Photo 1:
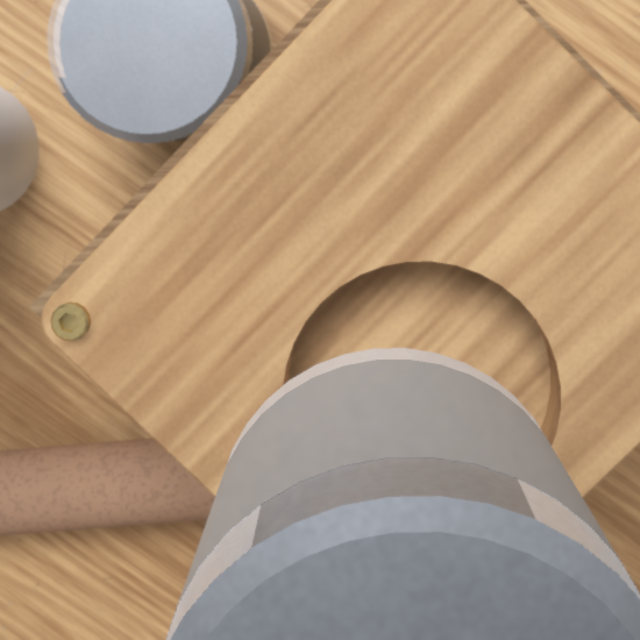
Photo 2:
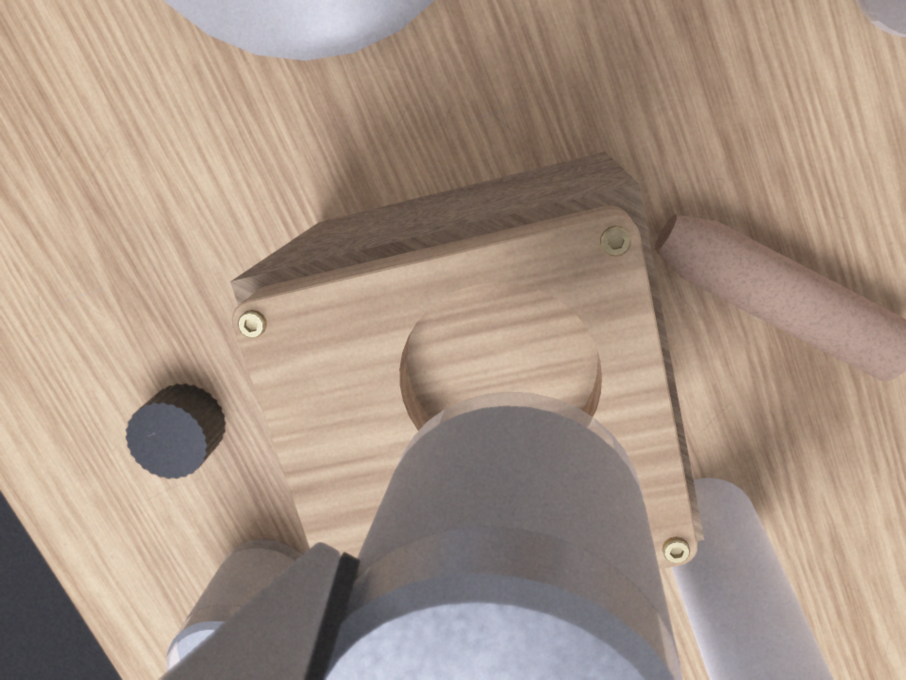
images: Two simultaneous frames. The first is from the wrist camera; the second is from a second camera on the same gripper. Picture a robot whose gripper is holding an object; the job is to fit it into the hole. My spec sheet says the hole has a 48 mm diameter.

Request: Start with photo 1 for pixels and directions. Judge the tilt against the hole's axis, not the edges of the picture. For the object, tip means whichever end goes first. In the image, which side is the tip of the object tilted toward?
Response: Left
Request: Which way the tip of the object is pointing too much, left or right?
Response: It points too much to the left.
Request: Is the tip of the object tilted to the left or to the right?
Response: The tip is tilted to the left.
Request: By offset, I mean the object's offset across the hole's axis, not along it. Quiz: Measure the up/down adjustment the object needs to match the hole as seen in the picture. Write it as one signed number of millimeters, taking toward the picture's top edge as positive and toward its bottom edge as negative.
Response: +0.6 mm
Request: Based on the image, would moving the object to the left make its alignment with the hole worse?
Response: Yes
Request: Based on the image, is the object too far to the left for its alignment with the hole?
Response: Yes
